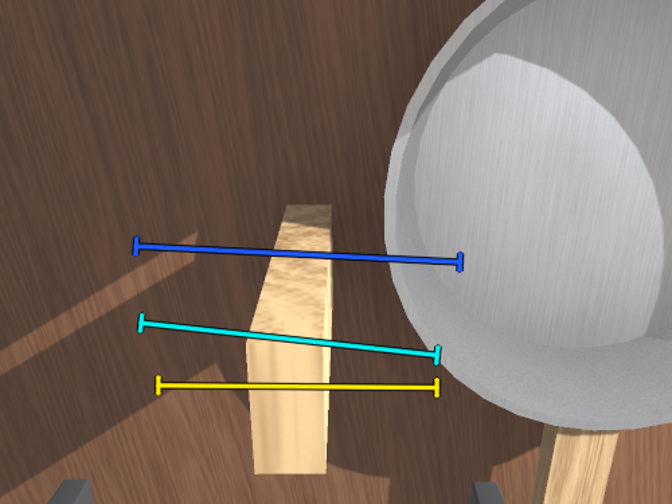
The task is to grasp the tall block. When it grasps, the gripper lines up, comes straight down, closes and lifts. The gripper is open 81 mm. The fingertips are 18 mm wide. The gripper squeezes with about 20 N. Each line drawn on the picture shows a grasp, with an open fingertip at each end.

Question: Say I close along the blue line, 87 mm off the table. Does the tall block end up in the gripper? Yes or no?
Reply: No
